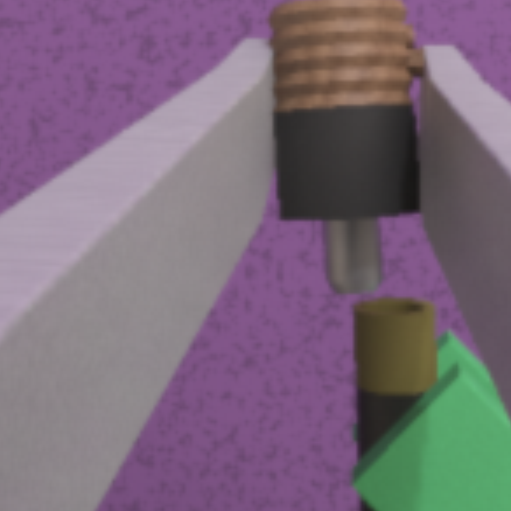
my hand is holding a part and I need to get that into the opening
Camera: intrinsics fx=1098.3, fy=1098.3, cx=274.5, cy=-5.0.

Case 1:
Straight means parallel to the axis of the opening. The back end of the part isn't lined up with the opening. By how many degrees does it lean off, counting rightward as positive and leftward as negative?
-2.0°

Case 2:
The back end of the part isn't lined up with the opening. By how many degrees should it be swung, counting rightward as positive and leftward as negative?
+2.0°

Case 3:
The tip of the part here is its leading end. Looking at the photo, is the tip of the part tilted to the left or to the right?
To the right.

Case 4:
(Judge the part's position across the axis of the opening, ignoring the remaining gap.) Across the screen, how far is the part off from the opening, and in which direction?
4.9 mm to the left

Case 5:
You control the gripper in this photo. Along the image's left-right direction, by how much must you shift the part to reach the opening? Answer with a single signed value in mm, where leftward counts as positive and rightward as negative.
-4.9 mm

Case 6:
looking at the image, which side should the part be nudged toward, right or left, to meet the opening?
right

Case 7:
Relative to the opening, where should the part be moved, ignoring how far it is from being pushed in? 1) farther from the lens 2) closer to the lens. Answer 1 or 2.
1
